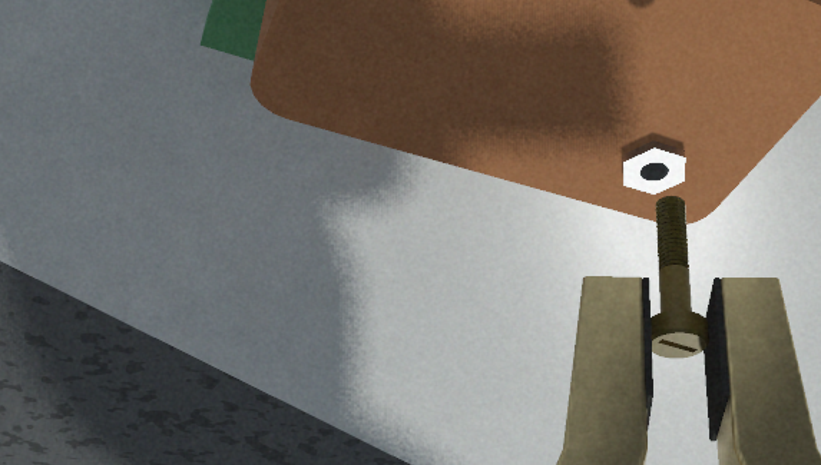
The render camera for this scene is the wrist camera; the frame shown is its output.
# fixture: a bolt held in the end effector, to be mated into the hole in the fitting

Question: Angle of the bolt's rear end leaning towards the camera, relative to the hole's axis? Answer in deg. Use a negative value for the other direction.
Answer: -4.3

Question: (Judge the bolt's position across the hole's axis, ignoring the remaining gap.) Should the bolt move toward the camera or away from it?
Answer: away

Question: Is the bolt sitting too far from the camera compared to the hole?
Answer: No

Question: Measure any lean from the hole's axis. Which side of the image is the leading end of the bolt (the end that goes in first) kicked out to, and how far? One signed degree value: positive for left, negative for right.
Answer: -4.3°

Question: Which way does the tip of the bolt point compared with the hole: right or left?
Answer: Right
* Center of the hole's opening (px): [654, 171]
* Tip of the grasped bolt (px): [670, 203]
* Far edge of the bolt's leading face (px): [671, 211]
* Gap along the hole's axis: 15.0 mm
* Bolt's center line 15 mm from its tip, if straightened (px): [684, 298]
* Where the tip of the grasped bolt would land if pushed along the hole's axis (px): [658, 121]
